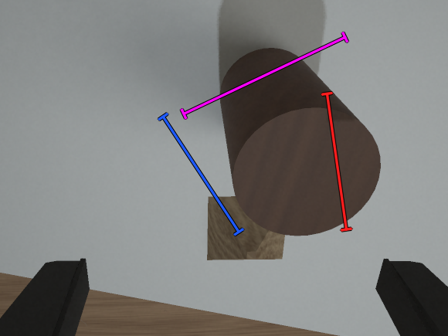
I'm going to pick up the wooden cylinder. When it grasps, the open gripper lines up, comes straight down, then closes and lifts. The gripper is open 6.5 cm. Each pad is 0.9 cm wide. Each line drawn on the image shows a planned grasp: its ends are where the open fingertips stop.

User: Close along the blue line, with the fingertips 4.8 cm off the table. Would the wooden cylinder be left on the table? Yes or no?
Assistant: Yes
